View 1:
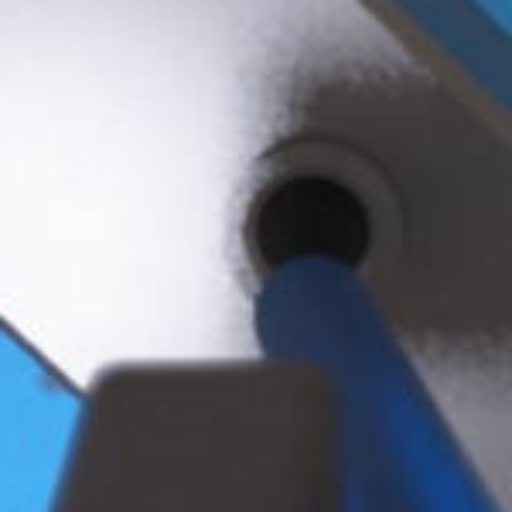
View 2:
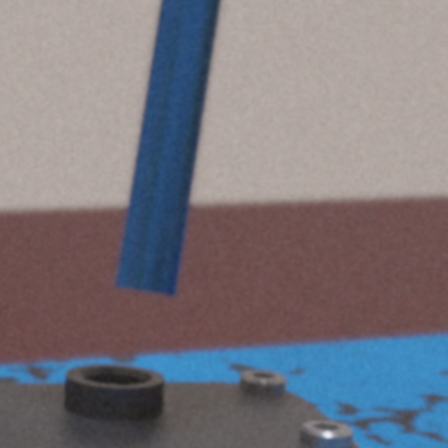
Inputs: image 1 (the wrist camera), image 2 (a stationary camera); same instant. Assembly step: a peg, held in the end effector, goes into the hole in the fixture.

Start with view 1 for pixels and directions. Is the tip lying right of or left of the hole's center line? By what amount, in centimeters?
0.13 cm right
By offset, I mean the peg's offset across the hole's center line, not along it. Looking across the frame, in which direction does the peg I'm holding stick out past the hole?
To the right.
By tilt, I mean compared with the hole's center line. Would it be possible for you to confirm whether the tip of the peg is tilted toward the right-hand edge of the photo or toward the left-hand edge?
It is tilted toward the left-hand edge.
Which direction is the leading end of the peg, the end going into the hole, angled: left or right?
left
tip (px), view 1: [312, 315]
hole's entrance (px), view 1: [311, 234]
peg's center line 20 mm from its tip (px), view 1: [352, 398]
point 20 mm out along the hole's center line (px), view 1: [268, 303]
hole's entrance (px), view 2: [115, 375]
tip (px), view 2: [145, 291]
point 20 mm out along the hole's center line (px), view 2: [122, 212]
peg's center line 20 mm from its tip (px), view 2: [170, 127]
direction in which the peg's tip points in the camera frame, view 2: [-0.17, 0.98, -0.10]
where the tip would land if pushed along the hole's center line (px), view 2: [141, 377]
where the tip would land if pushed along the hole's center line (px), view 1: [332, 278]
